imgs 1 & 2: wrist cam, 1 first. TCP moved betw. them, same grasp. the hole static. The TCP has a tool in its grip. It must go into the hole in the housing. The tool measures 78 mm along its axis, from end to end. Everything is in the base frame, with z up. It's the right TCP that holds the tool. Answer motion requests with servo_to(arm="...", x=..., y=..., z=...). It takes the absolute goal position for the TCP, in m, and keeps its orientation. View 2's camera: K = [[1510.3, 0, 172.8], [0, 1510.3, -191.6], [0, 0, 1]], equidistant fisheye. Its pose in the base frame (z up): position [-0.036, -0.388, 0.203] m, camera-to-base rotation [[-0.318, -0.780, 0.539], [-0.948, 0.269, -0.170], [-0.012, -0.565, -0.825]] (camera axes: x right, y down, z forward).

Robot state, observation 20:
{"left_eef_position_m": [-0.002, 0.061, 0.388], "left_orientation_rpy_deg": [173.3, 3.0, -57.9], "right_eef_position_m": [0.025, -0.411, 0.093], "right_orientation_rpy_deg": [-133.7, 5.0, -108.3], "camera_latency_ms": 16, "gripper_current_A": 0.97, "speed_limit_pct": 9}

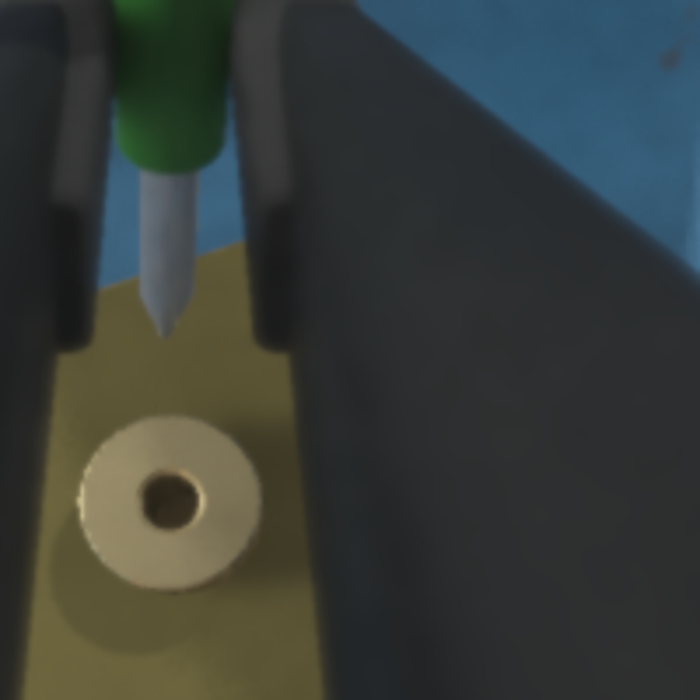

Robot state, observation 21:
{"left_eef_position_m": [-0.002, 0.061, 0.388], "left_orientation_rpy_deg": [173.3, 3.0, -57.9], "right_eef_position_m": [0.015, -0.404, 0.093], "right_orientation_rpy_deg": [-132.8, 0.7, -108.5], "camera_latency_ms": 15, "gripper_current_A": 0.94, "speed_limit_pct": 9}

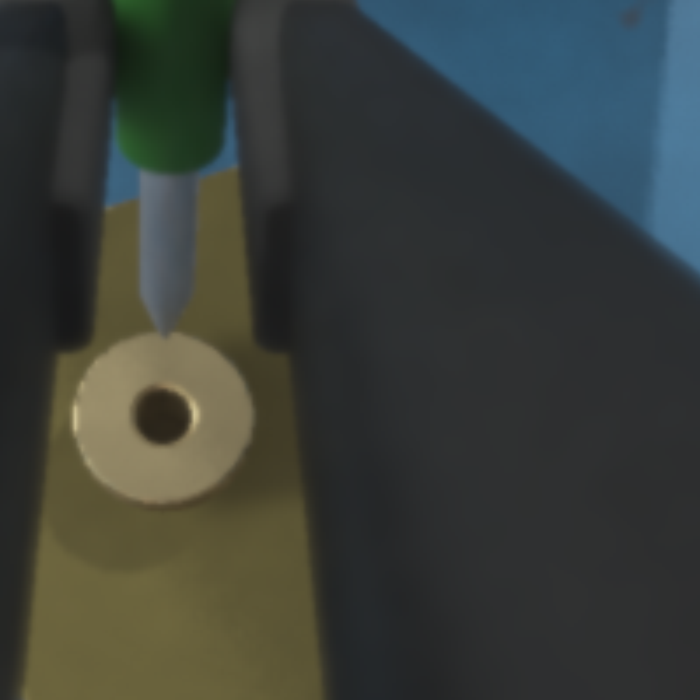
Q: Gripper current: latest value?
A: 0.94 A

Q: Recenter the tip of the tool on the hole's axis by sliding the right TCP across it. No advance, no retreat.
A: servo_to(arm="right", x=0.014, y=-0.403, z=0.093)
